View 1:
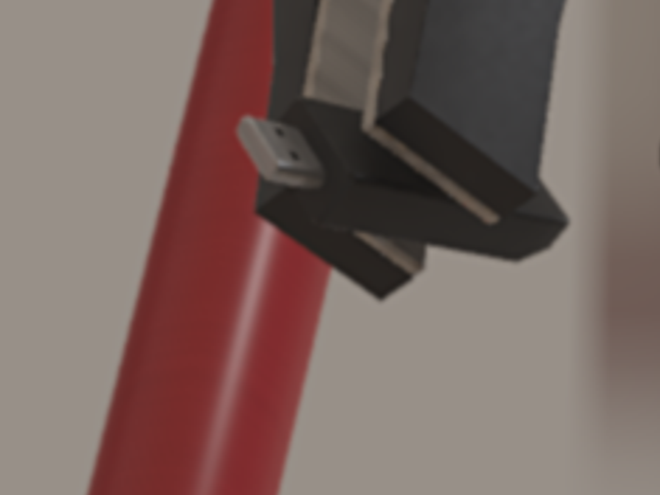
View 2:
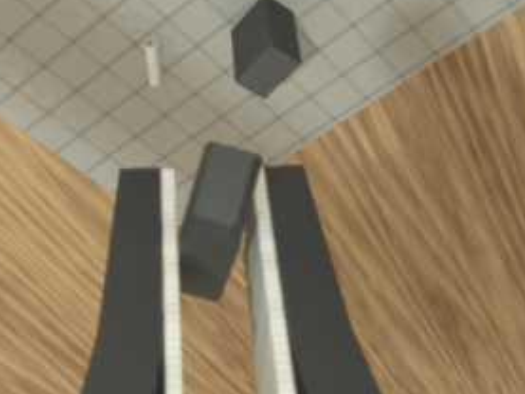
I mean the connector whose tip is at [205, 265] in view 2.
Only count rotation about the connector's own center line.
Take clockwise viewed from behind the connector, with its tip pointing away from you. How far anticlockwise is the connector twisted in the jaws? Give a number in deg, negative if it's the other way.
-17
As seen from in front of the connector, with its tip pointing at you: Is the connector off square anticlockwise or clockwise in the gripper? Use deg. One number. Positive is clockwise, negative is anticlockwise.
-17
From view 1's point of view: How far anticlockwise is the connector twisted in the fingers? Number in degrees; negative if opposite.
17
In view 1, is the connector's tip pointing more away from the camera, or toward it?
toward
